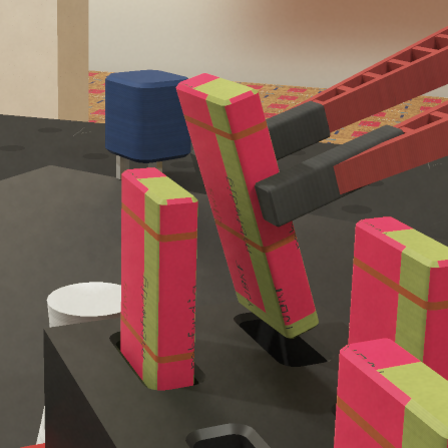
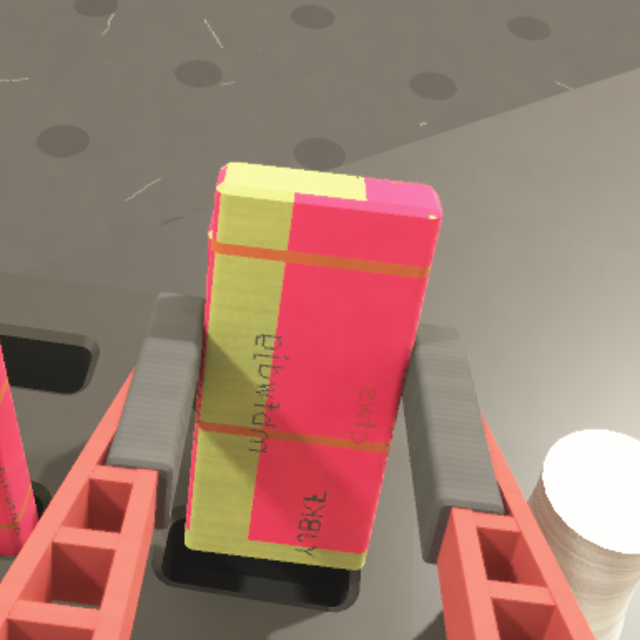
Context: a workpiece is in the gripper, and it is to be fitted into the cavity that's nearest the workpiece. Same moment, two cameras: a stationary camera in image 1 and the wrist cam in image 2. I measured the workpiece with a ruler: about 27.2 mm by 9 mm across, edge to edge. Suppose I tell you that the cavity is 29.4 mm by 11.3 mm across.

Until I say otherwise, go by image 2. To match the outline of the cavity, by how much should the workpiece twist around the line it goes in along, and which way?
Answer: Clockwise, 3°.

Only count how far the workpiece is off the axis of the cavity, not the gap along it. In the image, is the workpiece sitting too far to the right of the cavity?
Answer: Yes

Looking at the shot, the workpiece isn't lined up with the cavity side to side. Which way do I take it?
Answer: Left

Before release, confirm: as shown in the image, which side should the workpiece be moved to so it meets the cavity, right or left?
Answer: Left

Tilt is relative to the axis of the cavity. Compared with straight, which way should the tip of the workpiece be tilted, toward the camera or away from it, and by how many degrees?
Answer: Away from the camera, 18°
